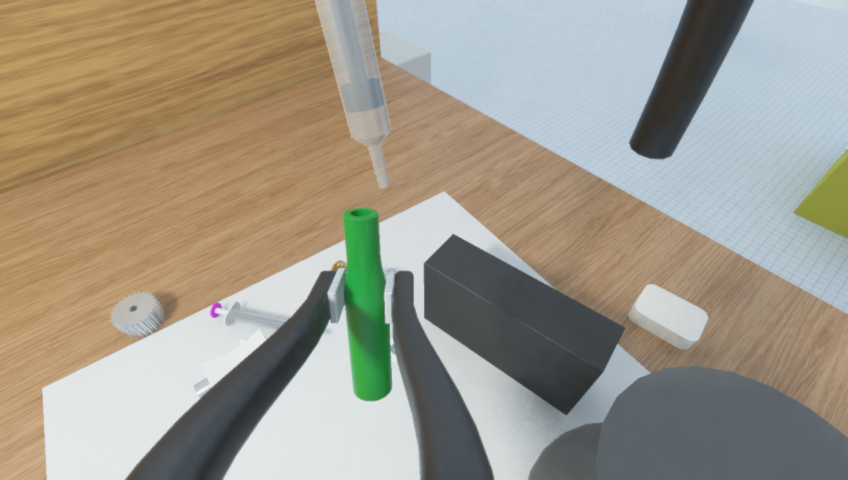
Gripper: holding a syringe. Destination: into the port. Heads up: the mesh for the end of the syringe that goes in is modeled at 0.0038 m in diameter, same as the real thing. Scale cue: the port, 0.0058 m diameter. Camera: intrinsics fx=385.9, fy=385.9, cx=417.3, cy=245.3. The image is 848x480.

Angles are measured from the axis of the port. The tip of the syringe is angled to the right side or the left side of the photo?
It is angled to the right side.
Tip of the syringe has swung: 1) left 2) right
2
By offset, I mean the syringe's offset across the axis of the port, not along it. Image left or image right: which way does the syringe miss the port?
Image right
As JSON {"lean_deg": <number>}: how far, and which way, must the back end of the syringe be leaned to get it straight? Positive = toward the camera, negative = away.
{"lean_deg": -5}
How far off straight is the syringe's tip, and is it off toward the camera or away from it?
5°, away from the camera
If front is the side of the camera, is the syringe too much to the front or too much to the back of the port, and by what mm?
Too much to the back, 3.5 mm.
